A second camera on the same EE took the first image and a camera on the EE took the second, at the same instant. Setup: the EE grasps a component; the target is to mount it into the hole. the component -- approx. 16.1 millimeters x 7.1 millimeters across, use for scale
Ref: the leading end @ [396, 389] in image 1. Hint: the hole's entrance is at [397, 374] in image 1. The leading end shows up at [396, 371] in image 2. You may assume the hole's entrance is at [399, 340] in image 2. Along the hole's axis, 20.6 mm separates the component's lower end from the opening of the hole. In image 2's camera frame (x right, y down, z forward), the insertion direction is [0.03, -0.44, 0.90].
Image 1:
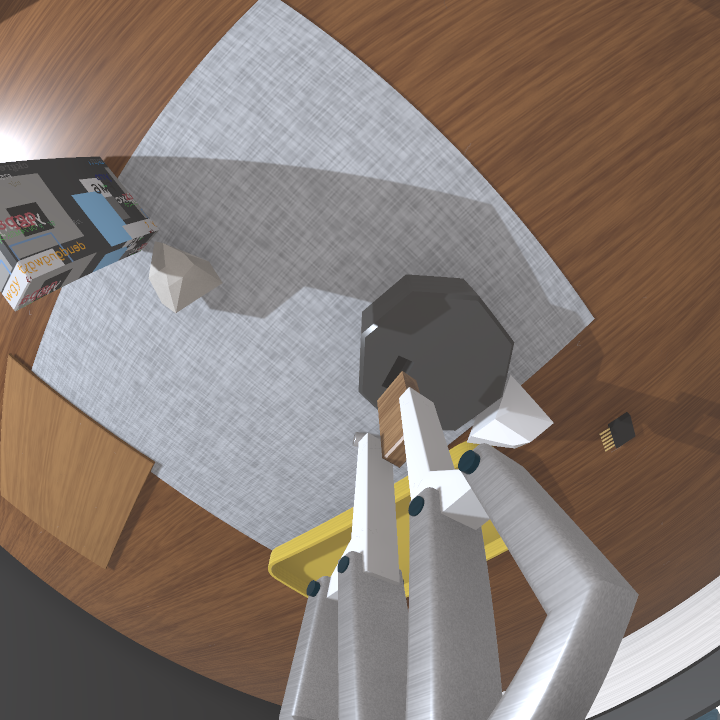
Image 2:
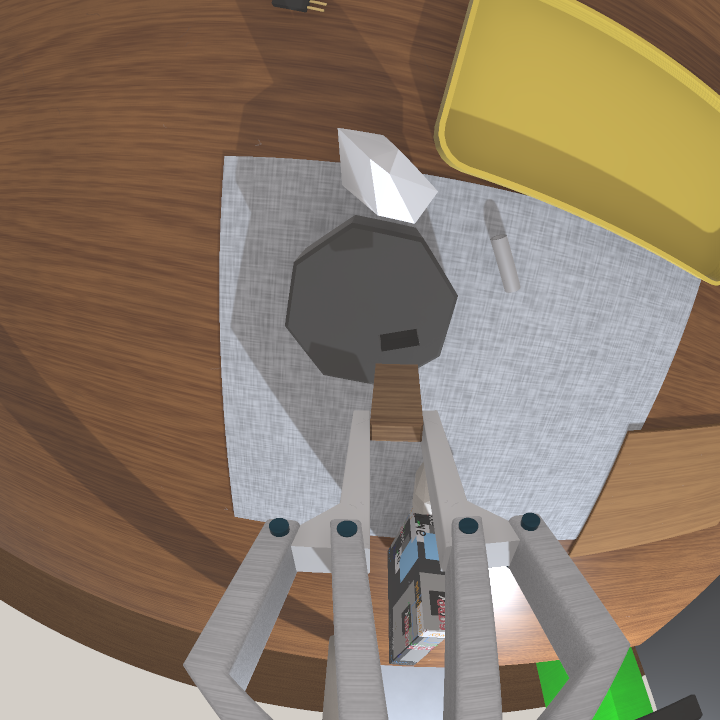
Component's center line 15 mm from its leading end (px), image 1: [399, 408]
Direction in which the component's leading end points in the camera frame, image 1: [-0.01, -0.39, 0.92]
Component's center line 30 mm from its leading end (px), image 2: [396, 416]
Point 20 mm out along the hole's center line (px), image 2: [401, 361]
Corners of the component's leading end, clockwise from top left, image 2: [377, 364], [415, 365], [414, 378], [377, 377]
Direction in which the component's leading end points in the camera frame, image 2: [0.07, -0.45, 0.89]
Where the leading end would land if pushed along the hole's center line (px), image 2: [394, 348]
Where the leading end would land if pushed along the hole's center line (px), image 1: [393, 366]

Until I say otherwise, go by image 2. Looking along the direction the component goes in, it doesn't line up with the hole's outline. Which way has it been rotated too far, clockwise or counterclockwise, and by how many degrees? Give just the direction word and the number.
clockwise 11

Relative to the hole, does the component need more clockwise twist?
No.

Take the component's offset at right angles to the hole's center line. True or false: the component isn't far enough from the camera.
False

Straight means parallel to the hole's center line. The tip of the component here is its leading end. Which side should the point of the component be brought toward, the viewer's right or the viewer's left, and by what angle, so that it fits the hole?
The viewer's left, 3°

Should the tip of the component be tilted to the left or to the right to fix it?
The tip should be tilted to the left.

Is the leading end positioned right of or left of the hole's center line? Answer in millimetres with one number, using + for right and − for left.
-2.5

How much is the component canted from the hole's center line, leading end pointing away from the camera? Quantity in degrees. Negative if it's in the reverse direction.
0

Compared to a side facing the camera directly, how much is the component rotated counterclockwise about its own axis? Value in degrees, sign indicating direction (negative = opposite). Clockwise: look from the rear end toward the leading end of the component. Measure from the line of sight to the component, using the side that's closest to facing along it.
-2
